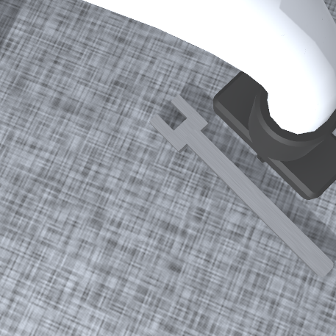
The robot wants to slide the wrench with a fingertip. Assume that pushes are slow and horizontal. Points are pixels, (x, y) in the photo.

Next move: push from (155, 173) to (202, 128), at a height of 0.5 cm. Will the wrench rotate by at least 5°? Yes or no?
Yes
